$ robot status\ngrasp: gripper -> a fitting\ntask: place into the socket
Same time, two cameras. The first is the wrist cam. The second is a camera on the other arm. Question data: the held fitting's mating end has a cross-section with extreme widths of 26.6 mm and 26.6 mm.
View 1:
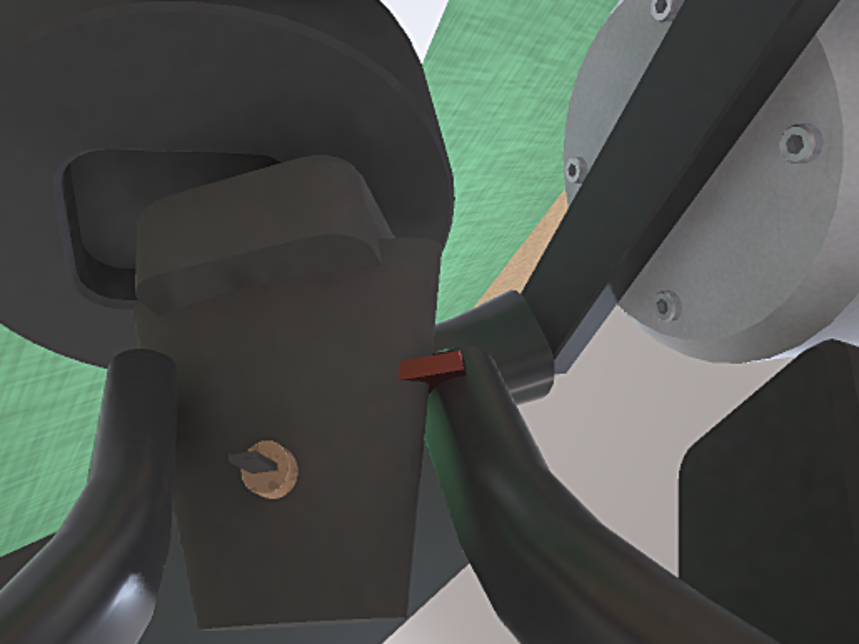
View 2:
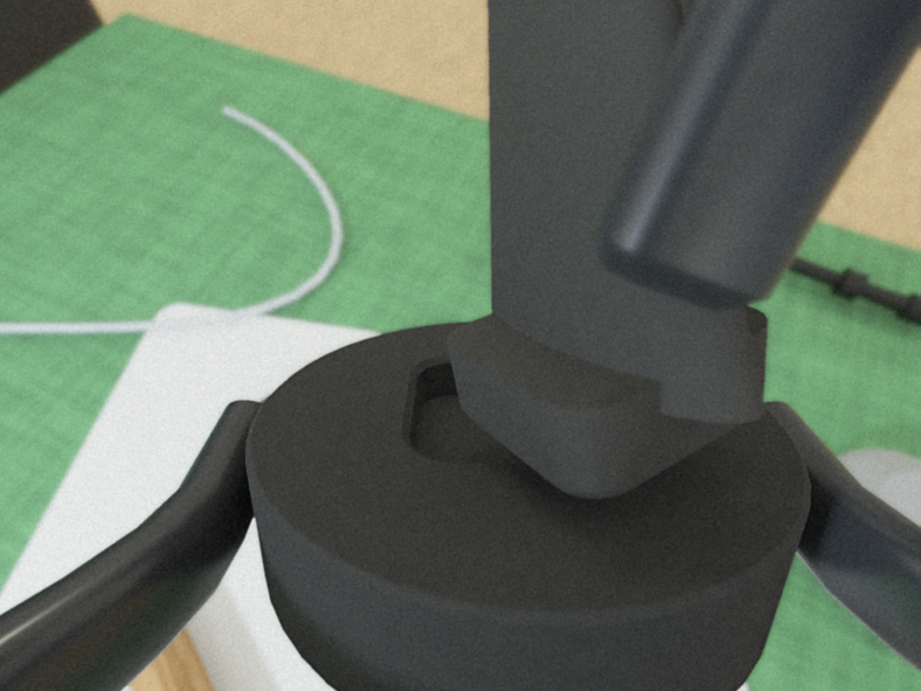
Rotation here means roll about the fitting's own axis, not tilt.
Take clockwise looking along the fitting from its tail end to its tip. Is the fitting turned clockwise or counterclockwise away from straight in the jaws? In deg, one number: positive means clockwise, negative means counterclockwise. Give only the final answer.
-26
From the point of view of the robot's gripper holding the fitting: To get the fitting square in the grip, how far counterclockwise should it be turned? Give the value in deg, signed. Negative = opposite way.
-26
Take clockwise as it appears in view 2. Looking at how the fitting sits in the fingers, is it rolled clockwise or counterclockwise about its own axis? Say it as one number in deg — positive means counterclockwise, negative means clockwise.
+26
